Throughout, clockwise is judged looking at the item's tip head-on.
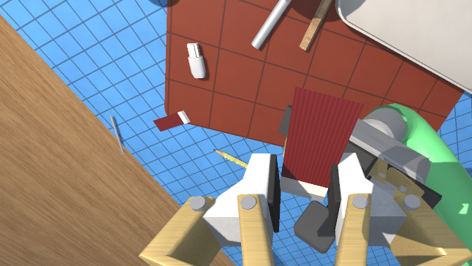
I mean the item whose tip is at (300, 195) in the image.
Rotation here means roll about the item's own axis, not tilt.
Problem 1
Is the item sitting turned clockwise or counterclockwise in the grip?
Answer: counterclockwise

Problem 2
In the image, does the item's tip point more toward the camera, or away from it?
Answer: away
